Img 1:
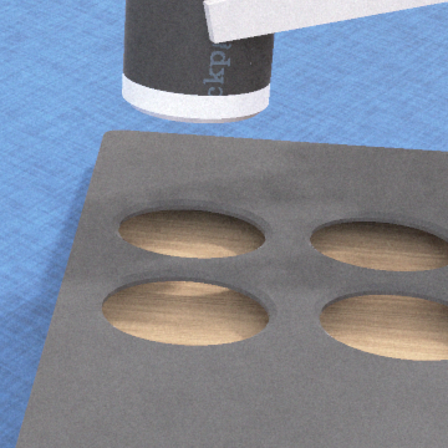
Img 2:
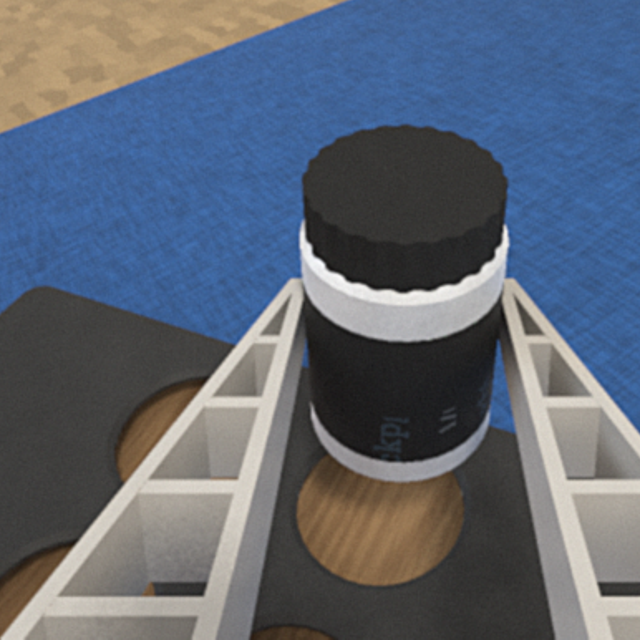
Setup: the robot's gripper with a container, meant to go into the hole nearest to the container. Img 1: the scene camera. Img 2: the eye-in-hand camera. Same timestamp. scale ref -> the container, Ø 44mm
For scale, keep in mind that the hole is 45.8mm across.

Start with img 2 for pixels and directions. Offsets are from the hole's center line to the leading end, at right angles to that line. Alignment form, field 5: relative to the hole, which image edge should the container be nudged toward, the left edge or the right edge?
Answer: Left edge

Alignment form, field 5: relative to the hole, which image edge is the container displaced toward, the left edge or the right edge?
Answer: Right edge

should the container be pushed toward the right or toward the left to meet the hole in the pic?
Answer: toward the left
